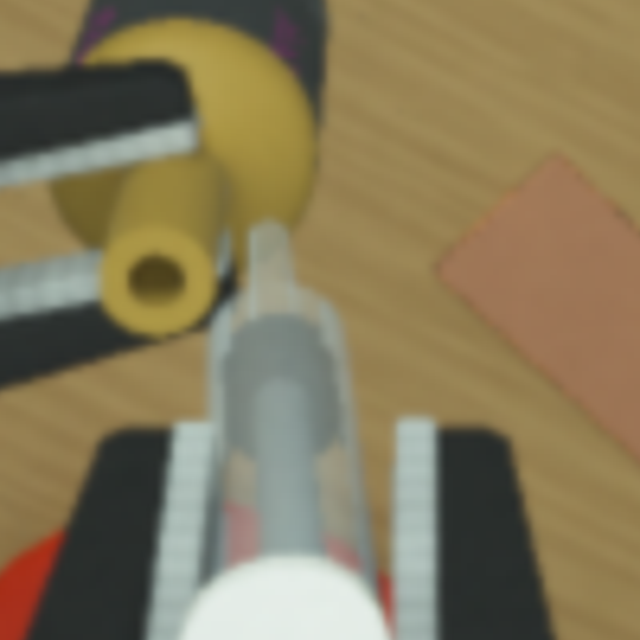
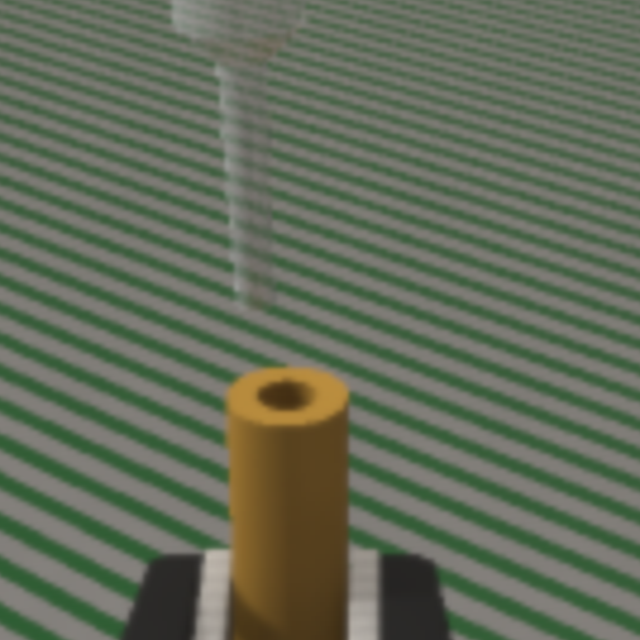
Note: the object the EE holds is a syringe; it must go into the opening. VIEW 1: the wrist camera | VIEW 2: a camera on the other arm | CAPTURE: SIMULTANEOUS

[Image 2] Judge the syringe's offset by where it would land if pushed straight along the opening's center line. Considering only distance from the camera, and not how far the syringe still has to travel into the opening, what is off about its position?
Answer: It is too far from the camera
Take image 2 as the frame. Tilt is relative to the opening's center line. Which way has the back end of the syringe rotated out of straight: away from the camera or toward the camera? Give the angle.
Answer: Away from the camera, 4°
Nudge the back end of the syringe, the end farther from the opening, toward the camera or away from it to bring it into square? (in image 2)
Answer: Toward the camera
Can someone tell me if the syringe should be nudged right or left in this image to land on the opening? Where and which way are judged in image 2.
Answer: It should be nudged right.
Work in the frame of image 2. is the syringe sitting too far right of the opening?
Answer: no
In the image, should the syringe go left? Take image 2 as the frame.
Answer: No
